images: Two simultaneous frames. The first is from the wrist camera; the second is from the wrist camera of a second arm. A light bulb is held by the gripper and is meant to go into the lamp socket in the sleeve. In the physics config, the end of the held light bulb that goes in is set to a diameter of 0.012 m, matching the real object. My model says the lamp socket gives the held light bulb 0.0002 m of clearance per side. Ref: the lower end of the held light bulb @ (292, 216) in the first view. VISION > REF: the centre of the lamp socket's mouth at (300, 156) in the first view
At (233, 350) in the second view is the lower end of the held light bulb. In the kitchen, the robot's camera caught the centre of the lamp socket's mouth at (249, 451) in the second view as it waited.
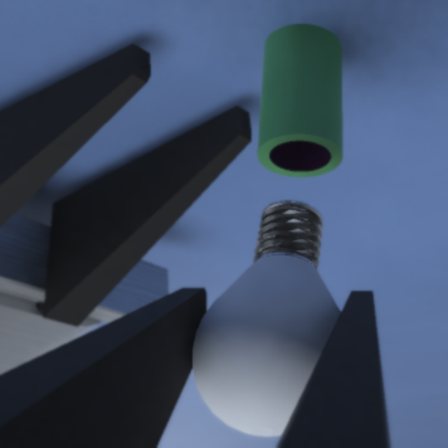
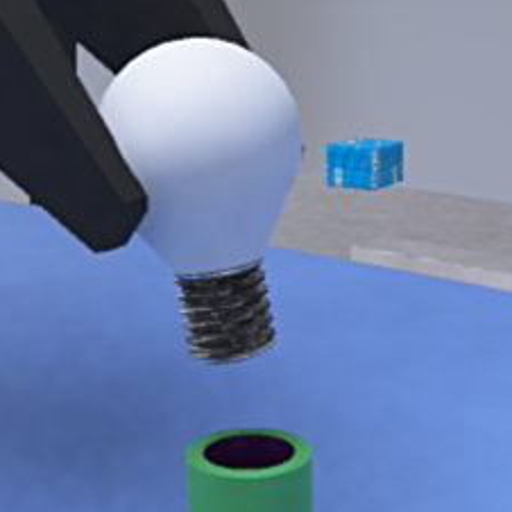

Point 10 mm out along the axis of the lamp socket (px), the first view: (299, 200)
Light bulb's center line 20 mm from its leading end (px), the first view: (278, 312)
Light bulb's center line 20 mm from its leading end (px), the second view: (206, 199)
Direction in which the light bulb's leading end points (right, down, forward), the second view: [0.14, 0.93, 0.34]
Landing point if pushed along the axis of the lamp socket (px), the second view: (236, 450)
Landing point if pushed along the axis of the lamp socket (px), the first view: (295, 153)
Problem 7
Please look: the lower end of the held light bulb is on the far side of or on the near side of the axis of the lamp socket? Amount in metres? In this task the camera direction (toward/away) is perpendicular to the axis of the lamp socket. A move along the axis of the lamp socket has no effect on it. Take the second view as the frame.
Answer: 0.000 m
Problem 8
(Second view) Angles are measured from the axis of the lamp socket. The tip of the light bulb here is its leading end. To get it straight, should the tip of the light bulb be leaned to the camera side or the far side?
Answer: Lean it 2° to the far side.
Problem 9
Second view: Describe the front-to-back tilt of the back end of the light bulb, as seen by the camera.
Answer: Leaning away from the camera
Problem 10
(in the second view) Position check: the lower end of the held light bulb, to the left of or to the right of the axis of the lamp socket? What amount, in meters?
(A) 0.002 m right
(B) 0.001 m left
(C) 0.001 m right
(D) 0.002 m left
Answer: D
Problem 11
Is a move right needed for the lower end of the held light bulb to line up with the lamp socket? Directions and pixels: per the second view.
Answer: Yes
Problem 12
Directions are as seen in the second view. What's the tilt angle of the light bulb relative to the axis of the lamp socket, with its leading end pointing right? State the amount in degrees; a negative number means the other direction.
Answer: 8
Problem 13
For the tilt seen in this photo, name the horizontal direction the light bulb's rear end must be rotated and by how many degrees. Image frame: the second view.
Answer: Right, 8°
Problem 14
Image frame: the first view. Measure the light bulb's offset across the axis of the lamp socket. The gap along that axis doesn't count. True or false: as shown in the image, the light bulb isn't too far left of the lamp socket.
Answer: False
